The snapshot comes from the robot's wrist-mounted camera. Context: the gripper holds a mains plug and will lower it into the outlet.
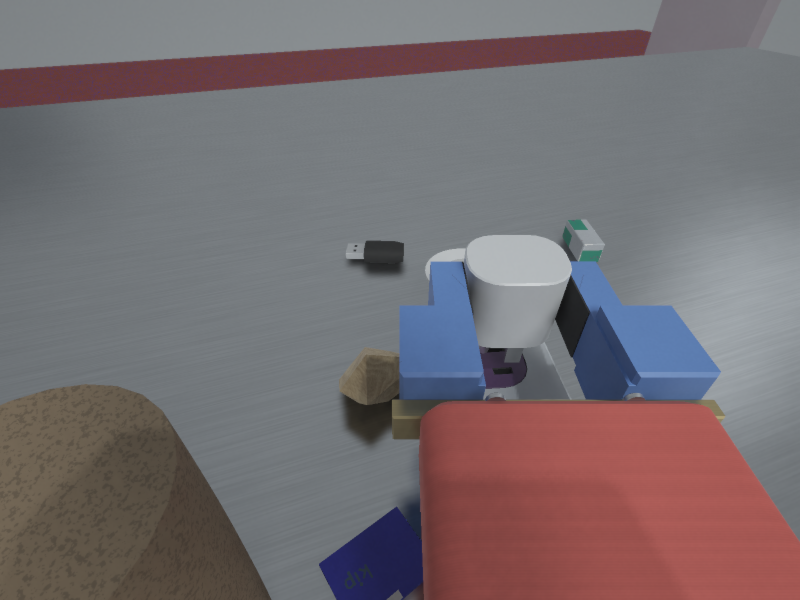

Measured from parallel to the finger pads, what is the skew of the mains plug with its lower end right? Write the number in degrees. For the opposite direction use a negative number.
0
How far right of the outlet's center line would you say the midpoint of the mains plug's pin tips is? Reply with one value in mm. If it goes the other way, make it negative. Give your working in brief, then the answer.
Lower end at [496, 349], outlet at [487, 360]
Gap along the axis ≈ 7.4 mm
Pushed straight in, it lands at [493, 361]
Its miss has a component of 6.3 px right
Scale that way ≈ 2.36 px/mm
Offset = 6.3 / 2.36 = 2.7 mm
Answer: 2.7
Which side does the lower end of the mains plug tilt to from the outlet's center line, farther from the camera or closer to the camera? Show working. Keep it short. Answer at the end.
Lower end at [496, 349]
30 mm back along its center line: [508, 298]
If it were straight, that would be at [507, 295]
The difference has a component of 2.8 px closer to the camera
At about 1.65 px/mm, that's 2.8 / 1.65 = 1.7 mm
Its top leans asin(1.7 / 30) = 3° that way, so its lower end points farther from the camera
Answer: Farther
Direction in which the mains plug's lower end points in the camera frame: [0.01, 0.73, 0.69]
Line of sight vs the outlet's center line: 43 degrees
